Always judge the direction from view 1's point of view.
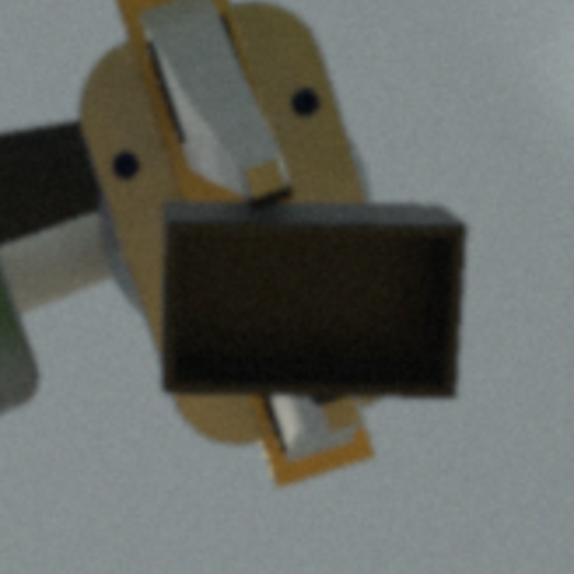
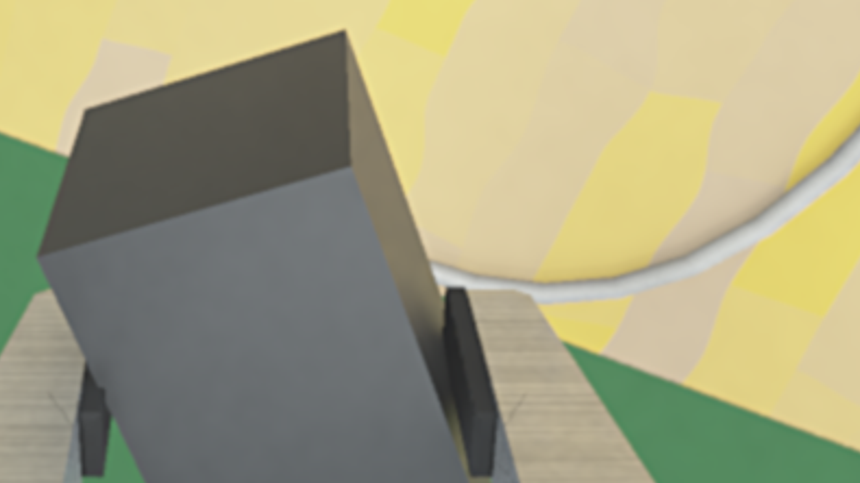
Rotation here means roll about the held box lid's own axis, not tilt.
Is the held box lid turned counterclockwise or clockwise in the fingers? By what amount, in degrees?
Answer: 20° clockwise
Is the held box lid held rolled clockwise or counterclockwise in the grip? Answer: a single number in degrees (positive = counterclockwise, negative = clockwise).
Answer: -20
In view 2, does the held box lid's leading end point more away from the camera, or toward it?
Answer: Away
